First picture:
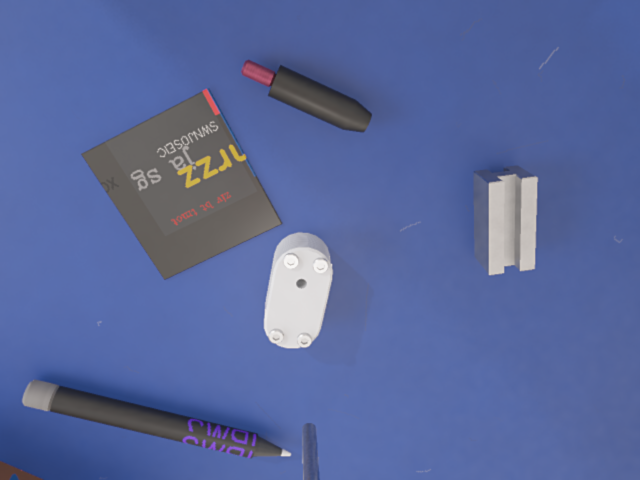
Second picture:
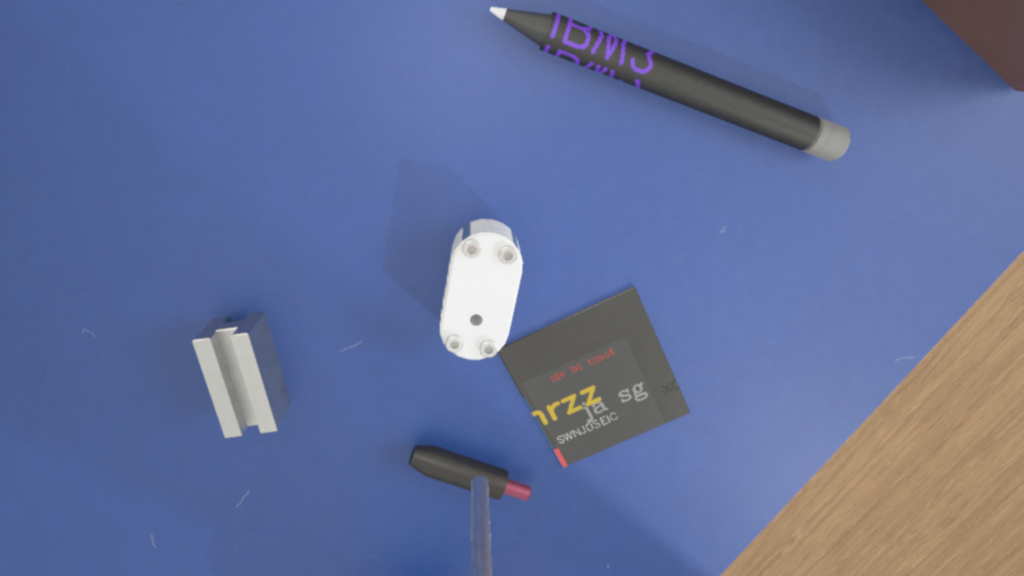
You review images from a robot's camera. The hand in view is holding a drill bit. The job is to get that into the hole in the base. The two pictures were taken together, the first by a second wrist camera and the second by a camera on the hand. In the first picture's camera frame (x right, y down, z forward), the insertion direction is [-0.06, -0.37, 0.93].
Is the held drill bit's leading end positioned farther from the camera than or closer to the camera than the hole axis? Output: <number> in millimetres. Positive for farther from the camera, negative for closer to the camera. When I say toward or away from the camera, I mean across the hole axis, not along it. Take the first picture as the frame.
0.0
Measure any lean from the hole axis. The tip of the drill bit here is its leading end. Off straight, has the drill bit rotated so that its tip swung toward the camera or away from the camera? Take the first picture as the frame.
Away from the camera
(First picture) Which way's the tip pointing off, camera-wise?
Away from the camera.
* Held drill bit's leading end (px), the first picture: x=308, y=428
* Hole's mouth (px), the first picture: x=301, y=283
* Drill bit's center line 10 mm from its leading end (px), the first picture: x=310, y=456
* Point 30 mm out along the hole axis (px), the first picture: x=304, y=325
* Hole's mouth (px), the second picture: x=476, y=320
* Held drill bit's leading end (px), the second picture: x=479, y=481
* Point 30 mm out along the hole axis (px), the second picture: x=476, y=366
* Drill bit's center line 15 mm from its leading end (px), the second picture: x=480, y=541
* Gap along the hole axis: 77.2 mm
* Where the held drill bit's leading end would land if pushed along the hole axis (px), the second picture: x=476, y=320
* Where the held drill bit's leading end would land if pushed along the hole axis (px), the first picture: x=300, y=283
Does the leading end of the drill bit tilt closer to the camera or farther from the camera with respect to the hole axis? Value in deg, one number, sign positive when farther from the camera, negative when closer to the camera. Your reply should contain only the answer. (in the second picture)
-4.4
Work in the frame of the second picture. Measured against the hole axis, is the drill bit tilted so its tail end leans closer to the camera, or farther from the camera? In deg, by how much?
4.4° farther
